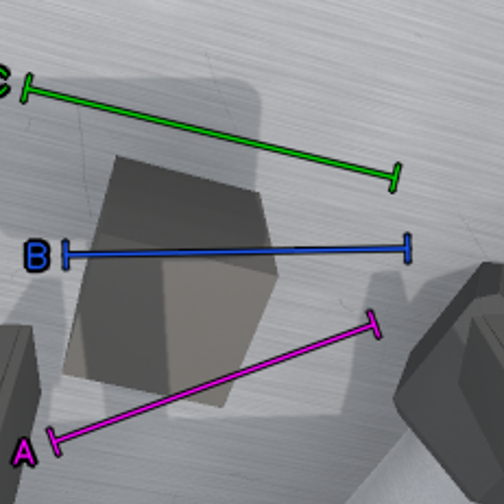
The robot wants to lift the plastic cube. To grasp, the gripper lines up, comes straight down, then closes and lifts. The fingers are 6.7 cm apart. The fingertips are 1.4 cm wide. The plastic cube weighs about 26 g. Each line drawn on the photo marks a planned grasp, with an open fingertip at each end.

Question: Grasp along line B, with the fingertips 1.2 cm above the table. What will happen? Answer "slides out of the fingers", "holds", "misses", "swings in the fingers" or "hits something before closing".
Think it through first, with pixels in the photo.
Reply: Open fingertips: [65, 254] and [407, 248]
Way in: clear.
The fingers overlap it by 1.8 cm from their tips.
Width at the pads: 3.3 cm
Once gripped, the pads press on it about 10° from head-on.
Weight: about 26 g
Center of mass: [167, 276], 0.4 cm horizontally from the middle of where it's gripped
The pads can hold that.
Answer: holds
